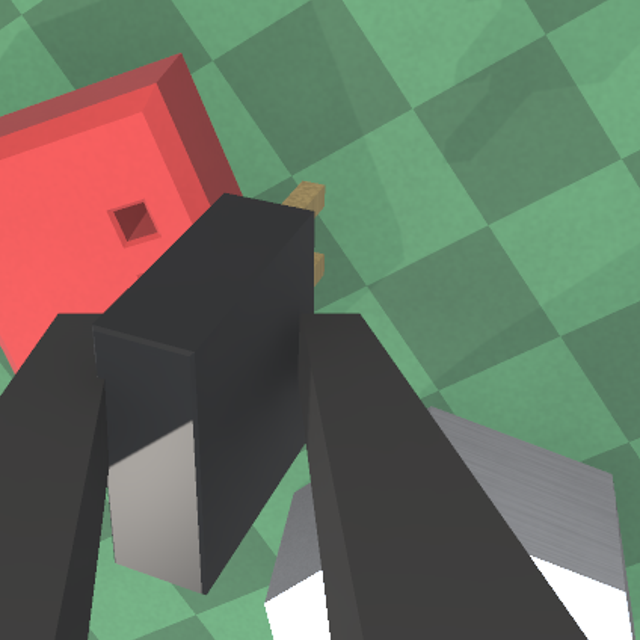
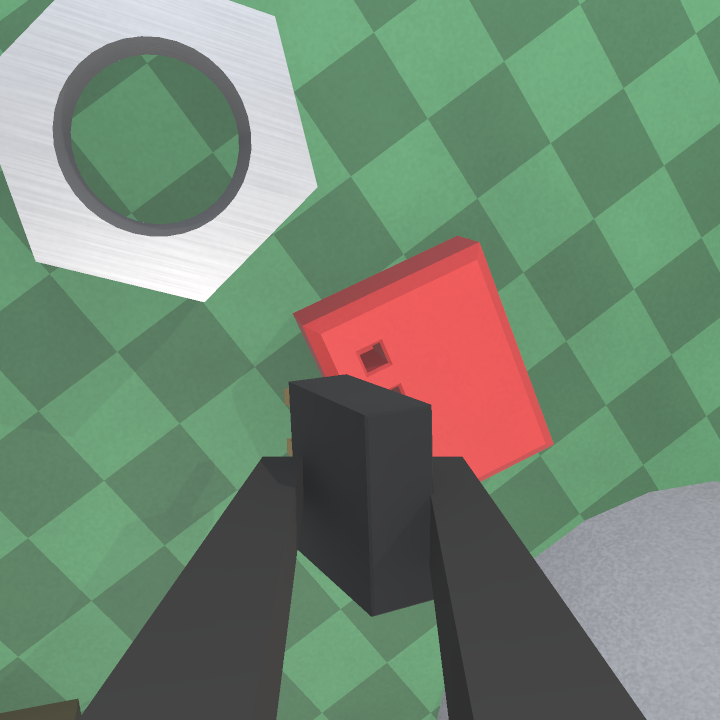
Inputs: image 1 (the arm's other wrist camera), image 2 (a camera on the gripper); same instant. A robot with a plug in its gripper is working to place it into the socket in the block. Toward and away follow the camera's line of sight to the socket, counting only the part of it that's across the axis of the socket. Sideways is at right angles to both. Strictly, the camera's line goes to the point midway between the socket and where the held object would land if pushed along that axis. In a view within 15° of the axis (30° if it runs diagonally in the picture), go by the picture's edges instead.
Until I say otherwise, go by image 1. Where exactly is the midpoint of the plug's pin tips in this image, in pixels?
(313, 261)
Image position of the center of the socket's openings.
(163, 288)
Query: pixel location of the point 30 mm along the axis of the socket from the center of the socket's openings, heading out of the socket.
(74, 449)
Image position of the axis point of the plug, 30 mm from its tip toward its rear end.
(176, 433)
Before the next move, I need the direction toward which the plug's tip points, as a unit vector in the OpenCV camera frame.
[0.45, -0.43, 0.78]
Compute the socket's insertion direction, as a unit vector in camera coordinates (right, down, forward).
[0.22, -0.39, 0.89]
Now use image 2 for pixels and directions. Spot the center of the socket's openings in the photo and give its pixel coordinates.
(393, 401)
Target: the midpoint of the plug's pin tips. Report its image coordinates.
(294, 445)
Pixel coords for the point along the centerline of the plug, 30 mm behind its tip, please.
(384, 500)
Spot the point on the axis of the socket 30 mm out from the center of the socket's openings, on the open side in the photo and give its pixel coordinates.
(454, 469)
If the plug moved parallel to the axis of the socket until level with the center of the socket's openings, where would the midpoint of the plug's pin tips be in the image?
(293, 442)
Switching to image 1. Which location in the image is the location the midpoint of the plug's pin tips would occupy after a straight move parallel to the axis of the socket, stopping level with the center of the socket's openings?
(315, 256)
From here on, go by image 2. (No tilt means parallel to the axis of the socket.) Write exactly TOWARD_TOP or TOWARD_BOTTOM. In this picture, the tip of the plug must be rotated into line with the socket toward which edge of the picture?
TOWARD_TOP
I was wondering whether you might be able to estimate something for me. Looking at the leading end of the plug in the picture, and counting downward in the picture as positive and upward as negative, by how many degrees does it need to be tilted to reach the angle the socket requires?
-5°
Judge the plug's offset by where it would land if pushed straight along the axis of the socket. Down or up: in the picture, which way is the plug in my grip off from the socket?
down
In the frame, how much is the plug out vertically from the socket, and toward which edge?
6 mm, toward the bottom edge
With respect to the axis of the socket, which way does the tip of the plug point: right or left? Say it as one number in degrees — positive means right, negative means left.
-14
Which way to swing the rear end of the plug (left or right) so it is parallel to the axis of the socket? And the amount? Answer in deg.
Left, 14°
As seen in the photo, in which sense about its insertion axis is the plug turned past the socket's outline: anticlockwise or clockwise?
clockwise
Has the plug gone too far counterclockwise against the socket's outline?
No
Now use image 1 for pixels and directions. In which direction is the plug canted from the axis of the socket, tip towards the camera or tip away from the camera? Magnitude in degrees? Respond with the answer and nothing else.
Towards, 9°
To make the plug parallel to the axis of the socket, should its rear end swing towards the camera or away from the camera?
Towards
